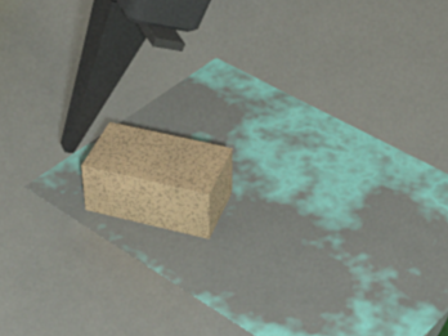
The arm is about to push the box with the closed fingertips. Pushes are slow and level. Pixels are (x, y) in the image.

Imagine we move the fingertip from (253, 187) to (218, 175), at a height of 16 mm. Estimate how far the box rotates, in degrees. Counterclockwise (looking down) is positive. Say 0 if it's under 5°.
8
